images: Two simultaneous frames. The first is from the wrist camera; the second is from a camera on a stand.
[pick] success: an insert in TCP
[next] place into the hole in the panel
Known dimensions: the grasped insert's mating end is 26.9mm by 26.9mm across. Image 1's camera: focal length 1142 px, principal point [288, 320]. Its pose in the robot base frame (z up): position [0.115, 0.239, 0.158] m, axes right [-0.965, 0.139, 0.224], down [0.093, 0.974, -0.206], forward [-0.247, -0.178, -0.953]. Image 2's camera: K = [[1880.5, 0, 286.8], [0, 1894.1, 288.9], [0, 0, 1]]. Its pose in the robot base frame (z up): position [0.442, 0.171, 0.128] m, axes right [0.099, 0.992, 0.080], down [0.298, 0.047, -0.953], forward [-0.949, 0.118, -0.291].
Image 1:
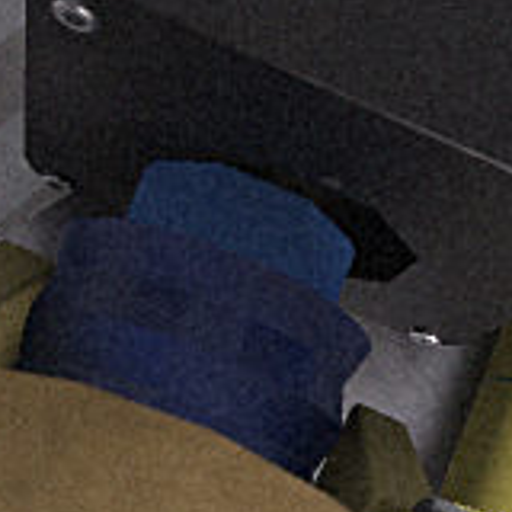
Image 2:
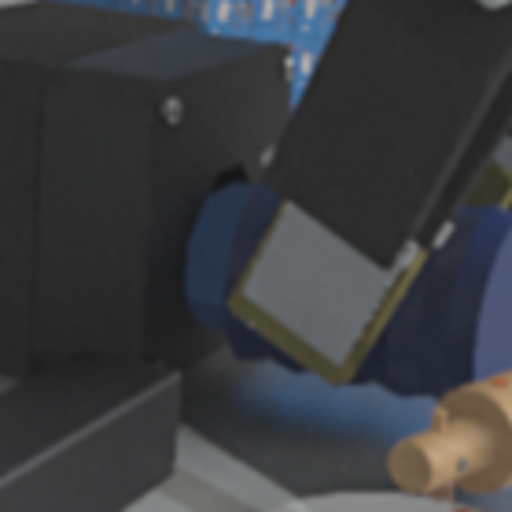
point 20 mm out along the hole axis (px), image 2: [316, 256]
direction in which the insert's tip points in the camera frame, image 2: [-0.92, -0.20, 0.34]
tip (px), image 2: [214, 253]
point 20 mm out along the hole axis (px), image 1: [240, 373]
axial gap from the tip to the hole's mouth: 0.7 mm
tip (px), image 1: [247, 214]
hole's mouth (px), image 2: [224, 239]
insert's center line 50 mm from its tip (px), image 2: [452, 303]
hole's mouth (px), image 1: [296, 225]
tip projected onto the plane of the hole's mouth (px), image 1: [249, 210]
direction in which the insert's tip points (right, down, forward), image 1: [0.34, -0.90, 0.26]
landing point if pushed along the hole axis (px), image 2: [211, 252]
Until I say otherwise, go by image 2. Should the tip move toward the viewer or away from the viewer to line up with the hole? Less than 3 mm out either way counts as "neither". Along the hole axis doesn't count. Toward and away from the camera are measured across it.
away
